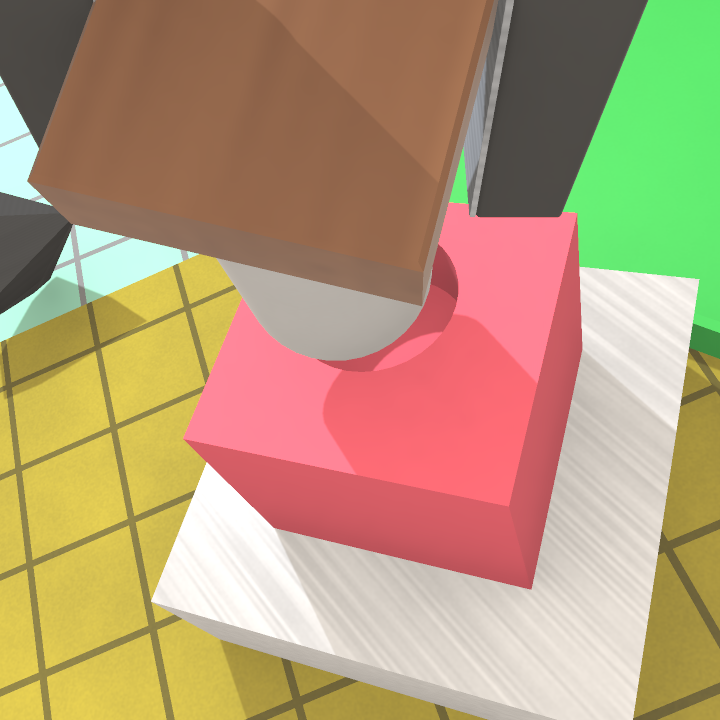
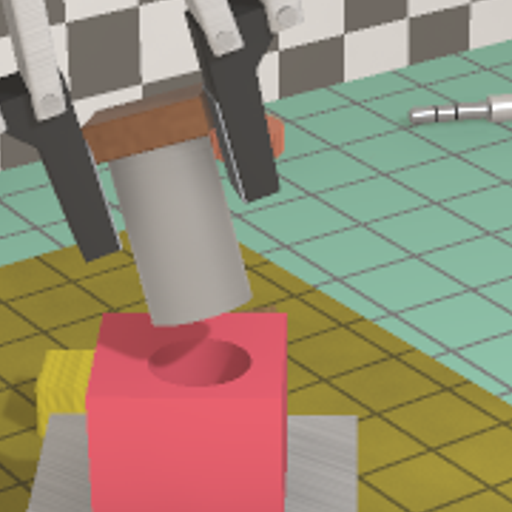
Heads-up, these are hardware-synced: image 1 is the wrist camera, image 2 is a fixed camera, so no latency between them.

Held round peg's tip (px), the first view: (337, 268)
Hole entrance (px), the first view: (372, 295)
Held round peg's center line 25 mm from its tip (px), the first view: (315, 189)
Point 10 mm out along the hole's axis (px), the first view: (355, 255)
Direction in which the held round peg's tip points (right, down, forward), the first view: [0.06, 0.22, 0.97]
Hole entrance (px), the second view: (199, 362)
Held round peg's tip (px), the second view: (202, 309)
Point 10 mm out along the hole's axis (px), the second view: (198, 325)
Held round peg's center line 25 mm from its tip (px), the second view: (174, 209)
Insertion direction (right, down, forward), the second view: [0.04, 0.86, 0.52]
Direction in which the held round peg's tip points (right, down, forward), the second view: [0.27, 0.93, 0.27]
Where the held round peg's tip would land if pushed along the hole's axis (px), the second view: (203, 354)
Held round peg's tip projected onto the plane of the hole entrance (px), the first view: (359, 318)
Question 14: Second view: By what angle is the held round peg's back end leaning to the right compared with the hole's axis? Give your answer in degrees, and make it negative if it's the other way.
-13
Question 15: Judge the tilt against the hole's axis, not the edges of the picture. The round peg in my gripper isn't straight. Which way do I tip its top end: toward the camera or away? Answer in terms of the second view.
Toward the camera.
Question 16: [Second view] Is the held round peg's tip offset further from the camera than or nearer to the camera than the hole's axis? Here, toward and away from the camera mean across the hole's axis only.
Further
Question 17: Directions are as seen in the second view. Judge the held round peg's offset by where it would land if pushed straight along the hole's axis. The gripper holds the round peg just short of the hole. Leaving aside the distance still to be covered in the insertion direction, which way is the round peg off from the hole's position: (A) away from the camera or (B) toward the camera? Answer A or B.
A
